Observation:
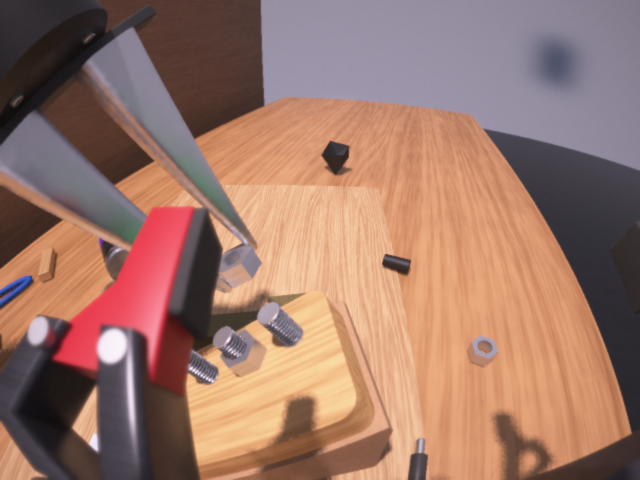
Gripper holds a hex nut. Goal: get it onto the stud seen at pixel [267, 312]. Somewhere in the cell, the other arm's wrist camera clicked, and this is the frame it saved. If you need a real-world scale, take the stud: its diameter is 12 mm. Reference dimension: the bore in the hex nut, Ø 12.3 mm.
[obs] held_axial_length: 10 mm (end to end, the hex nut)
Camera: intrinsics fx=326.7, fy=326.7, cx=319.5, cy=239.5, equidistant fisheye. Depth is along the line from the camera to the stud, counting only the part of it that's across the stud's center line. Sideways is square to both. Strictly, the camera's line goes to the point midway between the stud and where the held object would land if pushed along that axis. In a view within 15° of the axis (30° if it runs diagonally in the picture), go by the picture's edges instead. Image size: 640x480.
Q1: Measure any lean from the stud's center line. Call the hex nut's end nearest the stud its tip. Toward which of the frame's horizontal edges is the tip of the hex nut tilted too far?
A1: Toward the bottom edge

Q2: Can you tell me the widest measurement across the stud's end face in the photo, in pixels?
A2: 26

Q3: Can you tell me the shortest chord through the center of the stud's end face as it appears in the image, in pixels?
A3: 16

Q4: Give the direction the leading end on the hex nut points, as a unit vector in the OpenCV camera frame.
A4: [0.41, 0.76, 0.51]

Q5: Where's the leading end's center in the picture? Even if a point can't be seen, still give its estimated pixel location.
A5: (243, 272)

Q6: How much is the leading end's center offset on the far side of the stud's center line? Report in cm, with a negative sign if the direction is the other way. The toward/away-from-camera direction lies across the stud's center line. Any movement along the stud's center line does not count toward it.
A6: 2.93

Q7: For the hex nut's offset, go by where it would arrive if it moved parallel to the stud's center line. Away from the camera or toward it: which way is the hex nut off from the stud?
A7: away

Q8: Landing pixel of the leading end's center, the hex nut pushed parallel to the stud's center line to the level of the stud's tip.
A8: (250, 279)

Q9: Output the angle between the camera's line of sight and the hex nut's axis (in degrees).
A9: 62

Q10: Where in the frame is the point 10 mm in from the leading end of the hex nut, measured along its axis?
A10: (232, 257)

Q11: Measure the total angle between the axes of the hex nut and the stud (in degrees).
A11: 7
